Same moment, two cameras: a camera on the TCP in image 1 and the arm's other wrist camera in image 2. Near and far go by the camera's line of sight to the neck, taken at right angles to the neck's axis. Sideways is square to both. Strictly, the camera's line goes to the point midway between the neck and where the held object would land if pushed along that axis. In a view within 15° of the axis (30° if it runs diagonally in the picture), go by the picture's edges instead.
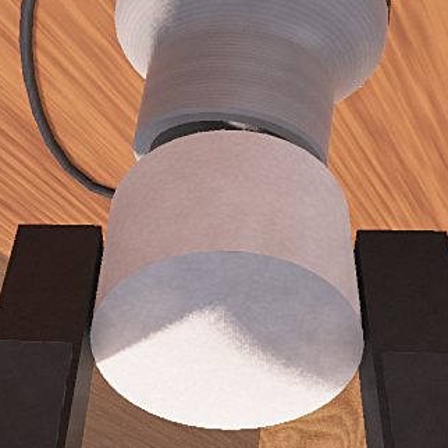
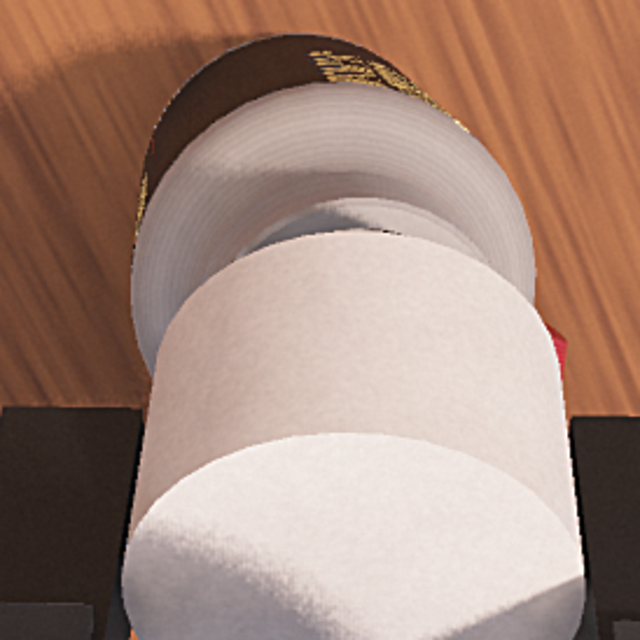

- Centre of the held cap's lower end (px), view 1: [227, 225]
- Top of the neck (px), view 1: [227, 163]
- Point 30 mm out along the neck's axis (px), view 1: [199, 347]
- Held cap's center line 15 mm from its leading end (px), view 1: [225, 298]
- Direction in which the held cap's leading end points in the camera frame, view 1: [0.09, -0.71, 0.70]
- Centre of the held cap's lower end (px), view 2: [354, 395]
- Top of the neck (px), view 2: [356, 356]
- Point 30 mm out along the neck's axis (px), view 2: [398, 469]
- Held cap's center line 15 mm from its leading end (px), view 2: [351, 516]
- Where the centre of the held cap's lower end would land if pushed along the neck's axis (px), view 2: [342, 360]
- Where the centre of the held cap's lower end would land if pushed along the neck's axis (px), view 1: [236, 163]
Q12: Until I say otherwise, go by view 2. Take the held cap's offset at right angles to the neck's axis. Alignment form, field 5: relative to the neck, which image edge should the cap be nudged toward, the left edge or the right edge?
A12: Right edge
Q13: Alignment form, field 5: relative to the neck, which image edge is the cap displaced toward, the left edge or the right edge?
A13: Left edge
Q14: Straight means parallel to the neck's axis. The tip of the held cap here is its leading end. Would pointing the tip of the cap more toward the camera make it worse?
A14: Yes
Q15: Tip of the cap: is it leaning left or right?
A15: Right.
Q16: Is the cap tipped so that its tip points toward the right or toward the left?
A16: Its tip points toward the right.
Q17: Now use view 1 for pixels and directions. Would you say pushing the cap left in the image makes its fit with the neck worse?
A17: No
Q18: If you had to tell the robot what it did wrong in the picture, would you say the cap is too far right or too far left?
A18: I'd say it's too far right.
